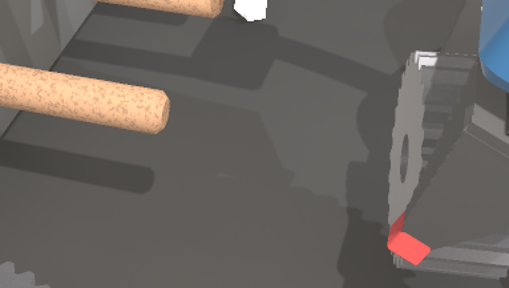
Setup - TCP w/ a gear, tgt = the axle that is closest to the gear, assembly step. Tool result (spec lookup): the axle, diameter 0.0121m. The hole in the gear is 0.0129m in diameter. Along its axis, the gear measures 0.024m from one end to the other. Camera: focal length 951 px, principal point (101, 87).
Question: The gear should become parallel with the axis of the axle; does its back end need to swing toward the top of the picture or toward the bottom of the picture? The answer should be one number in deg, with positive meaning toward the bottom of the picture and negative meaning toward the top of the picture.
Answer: 5

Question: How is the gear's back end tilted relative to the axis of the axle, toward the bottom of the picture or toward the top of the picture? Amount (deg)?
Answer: Up, 5 degrees

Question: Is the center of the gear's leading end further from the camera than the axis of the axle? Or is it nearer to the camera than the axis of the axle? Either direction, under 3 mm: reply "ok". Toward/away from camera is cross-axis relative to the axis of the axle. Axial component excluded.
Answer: ok

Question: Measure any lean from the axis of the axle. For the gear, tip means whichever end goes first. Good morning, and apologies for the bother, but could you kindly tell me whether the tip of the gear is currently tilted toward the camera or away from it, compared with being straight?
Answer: Toward

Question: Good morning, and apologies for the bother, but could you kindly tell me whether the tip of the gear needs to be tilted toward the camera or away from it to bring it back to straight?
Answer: Away
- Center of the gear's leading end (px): (404, 158)
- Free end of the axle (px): (165, 113)
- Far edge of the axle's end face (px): (168, 114)
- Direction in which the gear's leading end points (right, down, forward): [-0.98, -0.08, 0.17]
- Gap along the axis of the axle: 63 mm
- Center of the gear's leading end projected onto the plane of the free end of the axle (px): (164, 116)
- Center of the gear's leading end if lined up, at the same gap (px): (404, 155)
